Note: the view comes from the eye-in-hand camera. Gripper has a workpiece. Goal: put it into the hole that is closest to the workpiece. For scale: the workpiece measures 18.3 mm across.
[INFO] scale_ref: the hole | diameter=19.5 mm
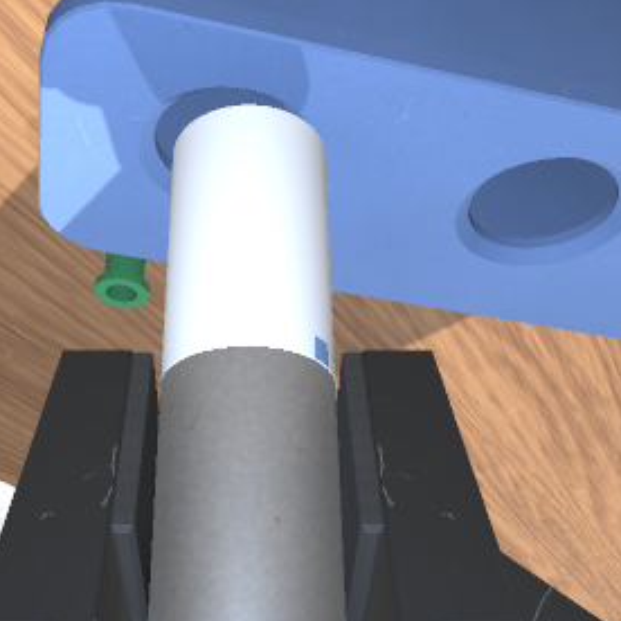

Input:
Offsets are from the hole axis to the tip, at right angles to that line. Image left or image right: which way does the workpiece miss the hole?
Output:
Image right

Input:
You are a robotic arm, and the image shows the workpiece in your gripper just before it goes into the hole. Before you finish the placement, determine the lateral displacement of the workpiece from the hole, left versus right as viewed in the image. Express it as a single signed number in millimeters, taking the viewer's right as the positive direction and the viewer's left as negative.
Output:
+2.4 mm

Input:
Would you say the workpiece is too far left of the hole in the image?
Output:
No

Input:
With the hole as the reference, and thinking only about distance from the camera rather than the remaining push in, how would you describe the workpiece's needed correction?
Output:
Further from the camera

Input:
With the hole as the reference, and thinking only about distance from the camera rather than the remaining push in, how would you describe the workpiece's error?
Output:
Closer to the camera than the target

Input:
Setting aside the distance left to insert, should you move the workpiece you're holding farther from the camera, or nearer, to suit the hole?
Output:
Farther

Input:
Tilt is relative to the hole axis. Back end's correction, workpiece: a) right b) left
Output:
b
